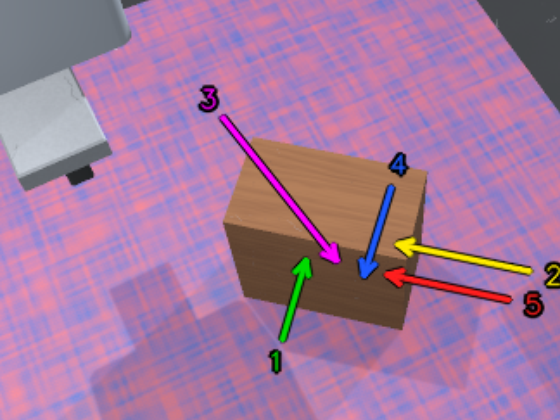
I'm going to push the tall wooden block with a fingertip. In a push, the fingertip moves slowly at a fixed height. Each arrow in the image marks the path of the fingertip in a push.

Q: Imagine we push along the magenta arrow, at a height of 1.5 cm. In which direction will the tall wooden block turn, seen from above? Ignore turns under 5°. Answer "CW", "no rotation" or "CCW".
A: CCW
